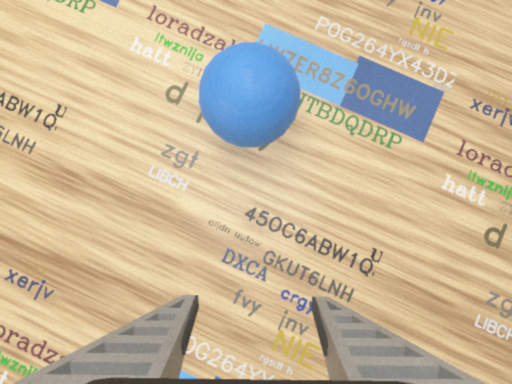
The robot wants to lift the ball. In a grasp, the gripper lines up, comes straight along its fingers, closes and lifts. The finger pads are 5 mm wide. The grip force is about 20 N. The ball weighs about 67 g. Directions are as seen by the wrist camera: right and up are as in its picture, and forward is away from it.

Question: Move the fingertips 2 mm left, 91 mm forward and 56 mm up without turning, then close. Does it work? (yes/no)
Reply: no
